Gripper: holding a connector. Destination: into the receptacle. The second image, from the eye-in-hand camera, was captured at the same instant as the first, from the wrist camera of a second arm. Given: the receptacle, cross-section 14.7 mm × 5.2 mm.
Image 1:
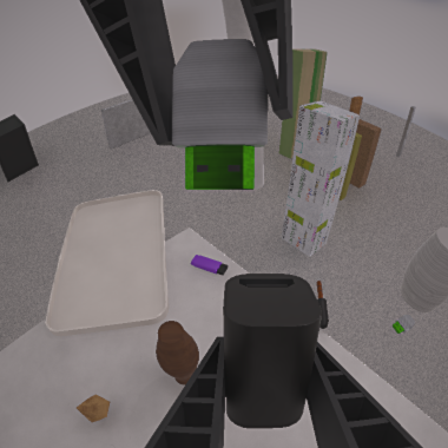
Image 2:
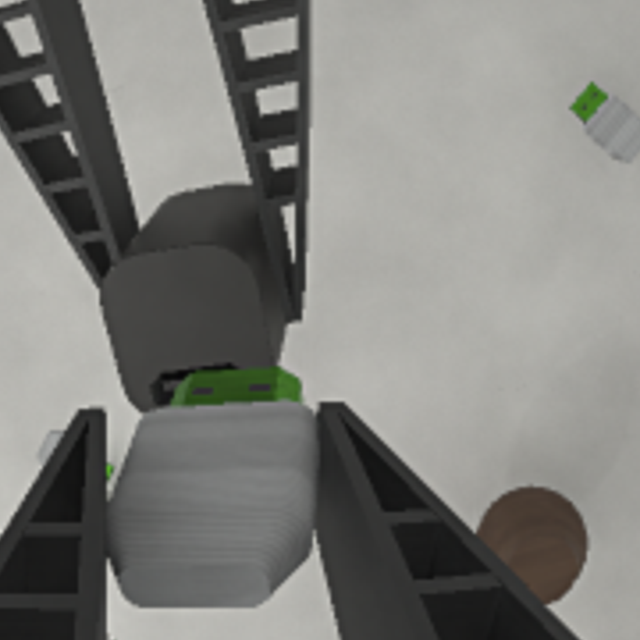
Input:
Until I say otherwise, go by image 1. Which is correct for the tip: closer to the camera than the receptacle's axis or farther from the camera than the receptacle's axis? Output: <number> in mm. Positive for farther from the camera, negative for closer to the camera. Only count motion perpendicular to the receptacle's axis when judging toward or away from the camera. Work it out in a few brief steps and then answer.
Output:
Image 1: tip at (219, 189), receptacle at (267, 282)
Image 2: tip at (238, 385), receptacle at (199, 384)
Let g be the gap along the axis, d the offset away from image 1's camera, and s the offset to the right in image 1
s ≈ -11.2 mm
In image 1 it looks 18.5 mm out along the axis: 0.9 g + 0.43 d + 0.03 s = 18.5
In image 2 it looks -1.4 mm out along the axis: 0.47 g + 0.77 d + 0.43 s = -1.4
Solving: g = 26.6 mm, d = -11.8 mm
So: -11.8
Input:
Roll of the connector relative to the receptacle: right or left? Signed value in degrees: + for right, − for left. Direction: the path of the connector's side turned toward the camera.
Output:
-4
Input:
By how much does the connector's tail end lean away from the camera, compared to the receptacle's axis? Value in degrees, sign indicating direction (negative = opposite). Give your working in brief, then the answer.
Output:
If it were straight, the connector would be seen about 82° from end-on
It's seen about 88° from end-on
Its tail end leans 88 - 82 = 6° farther from the camera, so its tip points closer to the camera
So: 6
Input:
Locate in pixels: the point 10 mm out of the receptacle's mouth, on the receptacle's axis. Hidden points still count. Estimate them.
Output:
(268, 247)
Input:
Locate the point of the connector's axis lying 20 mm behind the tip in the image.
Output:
(220, 94)
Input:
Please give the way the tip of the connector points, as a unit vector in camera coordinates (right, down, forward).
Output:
[-0.01, 0.94, 0.34]
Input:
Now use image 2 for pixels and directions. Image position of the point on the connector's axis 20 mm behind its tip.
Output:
(213, 500)
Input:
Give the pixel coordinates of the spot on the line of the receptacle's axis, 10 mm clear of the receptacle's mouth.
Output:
(187, 416)
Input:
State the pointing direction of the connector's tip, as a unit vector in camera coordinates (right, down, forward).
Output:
[0.24, -0.42, 0.88]
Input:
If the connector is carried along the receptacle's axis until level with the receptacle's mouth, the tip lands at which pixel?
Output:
(263, 300)
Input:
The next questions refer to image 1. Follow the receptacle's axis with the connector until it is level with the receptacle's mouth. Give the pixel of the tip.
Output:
(221, 303)
